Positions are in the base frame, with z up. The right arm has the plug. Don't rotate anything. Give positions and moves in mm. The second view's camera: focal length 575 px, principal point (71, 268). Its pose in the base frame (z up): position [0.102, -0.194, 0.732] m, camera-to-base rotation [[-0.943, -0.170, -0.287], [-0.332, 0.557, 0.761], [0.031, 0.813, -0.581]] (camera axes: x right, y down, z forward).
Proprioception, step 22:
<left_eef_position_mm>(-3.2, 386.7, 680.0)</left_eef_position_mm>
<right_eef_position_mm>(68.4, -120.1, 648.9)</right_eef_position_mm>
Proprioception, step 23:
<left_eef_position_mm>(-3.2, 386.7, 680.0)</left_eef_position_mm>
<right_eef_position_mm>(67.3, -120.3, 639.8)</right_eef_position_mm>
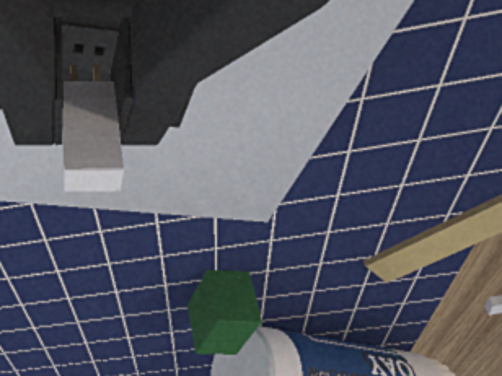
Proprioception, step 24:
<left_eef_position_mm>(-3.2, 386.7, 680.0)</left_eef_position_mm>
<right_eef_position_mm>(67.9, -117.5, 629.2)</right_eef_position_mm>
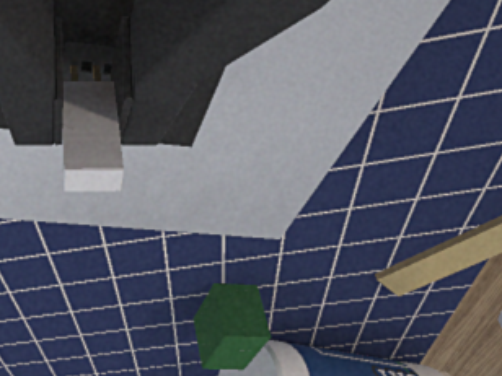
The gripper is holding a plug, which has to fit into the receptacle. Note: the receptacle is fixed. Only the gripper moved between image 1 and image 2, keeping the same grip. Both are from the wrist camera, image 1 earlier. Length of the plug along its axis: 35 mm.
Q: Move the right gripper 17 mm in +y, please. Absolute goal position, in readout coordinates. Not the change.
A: (67.9, -100.5, 629.2)
